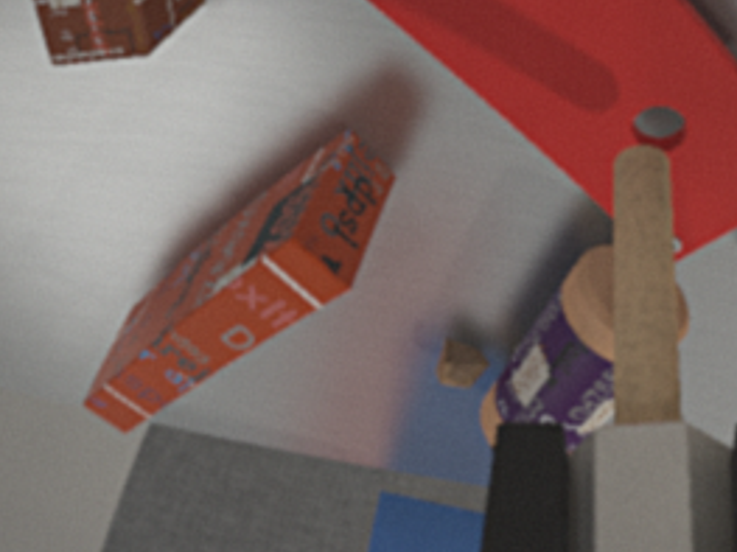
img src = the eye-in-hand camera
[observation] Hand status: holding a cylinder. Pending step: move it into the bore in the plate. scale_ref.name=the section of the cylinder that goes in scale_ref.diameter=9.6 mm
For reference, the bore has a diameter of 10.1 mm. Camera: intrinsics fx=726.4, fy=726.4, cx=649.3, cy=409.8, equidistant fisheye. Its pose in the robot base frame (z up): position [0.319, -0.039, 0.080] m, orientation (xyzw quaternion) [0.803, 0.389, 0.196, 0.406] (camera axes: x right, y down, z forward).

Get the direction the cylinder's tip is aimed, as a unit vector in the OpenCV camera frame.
[-0.02, -0.92, 0.40]
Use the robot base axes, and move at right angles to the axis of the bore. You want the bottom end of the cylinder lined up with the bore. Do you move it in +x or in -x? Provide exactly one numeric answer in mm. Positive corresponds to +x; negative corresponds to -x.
1.8
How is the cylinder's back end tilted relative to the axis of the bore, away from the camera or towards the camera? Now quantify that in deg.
13° away
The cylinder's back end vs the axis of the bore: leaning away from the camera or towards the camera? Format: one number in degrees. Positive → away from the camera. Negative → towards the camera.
13
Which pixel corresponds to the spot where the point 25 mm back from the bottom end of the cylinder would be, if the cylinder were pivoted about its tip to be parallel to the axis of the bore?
(640, 259)
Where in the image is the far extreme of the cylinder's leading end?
(642, 182)
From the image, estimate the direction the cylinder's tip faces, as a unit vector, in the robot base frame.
[-0.19, 0.12, -0.97]
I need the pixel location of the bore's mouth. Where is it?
(659, 129)
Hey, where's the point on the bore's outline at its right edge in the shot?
(686, 129)
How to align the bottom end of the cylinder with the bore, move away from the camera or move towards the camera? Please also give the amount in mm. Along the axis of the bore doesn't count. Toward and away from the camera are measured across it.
0.2 mm towards
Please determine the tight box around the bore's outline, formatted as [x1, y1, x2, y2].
[632, 106, 686, 151]
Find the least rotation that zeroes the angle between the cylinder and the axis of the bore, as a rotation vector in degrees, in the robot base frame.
[-7, -11, 0]
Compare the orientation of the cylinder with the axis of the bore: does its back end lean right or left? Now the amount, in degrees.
1° right
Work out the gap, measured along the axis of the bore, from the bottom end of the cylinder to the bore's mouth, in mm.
11.5
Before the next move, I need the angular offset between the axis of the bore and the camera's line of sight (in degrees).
32
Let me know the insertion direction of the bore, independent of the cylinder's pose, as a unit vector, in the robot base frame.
[0.00, 0.00, -1.00]
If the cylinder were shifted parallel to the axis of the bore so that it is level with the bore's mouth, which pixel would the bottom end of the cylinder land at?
(642, 130)
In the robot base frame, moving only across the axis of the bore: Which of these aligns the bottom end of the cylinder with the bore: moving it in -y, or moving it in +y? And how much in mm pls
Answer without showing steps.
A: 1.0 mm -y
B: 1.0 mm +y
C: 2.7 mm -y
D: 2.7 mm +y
D
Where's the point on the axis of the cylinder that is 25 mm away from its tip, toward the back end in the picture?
(644, 283)
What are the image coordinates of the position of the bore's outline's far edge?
(659, 151)
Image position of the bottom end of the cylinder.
(641, 164)
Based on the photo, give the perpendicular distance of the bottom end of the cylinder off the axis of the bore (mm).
3.2
